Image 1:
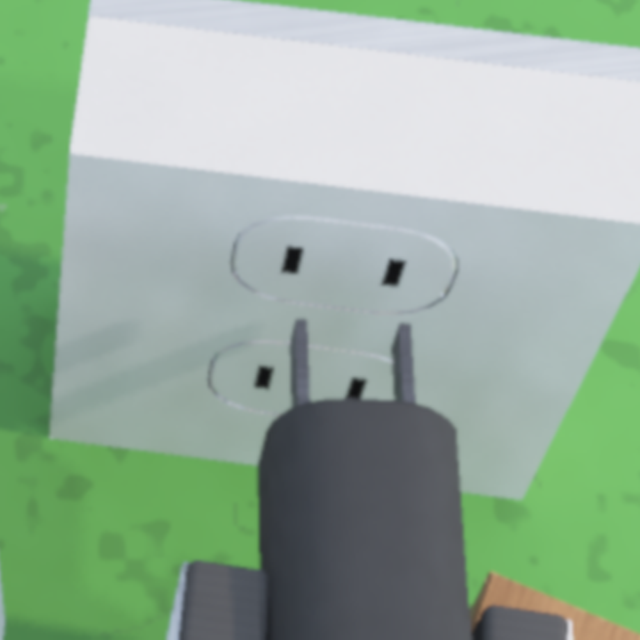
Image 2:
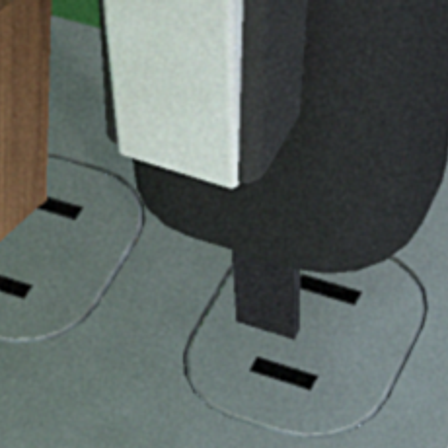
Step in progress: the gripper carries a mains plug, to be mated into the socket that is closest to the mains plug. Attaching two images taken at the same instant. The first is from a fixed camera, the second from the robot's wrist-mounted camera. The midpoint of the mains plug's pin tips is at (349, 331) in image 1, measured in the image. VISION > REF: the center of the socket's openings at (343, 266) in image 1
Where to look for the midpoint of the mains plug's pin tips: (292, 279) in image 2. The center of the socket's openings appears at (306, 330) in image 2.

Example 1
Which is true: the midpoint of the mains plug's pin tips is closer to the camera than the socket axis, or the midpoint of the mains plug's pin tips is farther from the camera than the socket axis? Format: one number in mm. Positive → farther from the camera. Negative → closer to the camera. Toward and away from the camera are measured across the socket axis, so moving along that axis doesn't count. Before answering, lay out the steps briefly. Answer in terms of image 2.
Image 2: tip at (292, 279), socket at (306, 330)
Image 1: tip at (349, 331), socket at (343, 266)
Let g be the gap along the axis, d the offset away from image 2's camera, and s the offset to the right in image 2
s ≈ -1.7 mm
In image 2 it looks 4.9 mm out along the axis: 0.68 g + 0.73 d + 0.01 s = 4.9
In image 1 it looks 1.3 mm across the axis (right is positive): -0.97 d - 0.24 s = 1.3
Solving: g = 8.2 mm, d = -0.9 mm
=> -0.9

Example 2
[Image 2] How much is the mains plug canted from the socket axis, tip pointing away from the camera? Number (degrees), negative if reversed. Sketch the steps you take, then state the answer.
Tip at (292, 279)
10 mm back along its center line: (291, 210)
If it were straight, that would be at (295, 203)
The difference has a component of 6.6 px closer to the camera
At about 7.54 px/mm, that's 6.6 / 7.54 = 0.9 mm
Its rear end leans asin(0.9 / 10) = 5° that way, so its tip points farther from the camera
=> 5

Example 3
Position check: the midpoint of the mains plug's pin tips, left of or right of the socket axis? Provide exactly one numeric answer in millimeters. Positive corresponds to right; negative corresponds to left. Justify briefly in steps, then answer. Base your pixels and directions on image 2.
Tip at (292, 279), socket at (306, 330)
Gap along the axis ≈ 8.2 mm
Pushed straight in, it lands at (290, 336)
Its miss has a component of 16.0 px left
Scale that way ≈ 9.44 px/mm
Offset = 16.0 / 9.44 = 1.7 mm
=> -1.7

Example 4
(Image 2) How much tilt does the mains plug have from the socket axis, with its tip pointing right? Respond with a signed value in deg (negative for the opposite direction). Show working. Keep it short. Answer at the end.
Tip at (292, 279)
10 mm back along its center line: (291, 210)
If it were straight, that would be at (295, 203)
The difference has a component of 3.7 px left
At about 10.46 px/mm, that's 3.7 / 10.46 = 0.4 mm
Its rear end leans asin(0.4 / 10) = 2° that way, so its tip points right
=> 2
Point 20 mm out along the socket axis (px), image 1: (333, 410)
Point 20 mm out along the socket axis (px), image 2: (313, 182)
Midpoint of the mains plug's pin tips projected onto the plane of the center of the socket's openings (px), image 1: (353, 273)

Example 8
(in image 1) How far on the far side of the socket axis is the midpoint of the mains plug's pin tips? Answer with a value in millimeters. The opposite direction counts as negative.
1.4
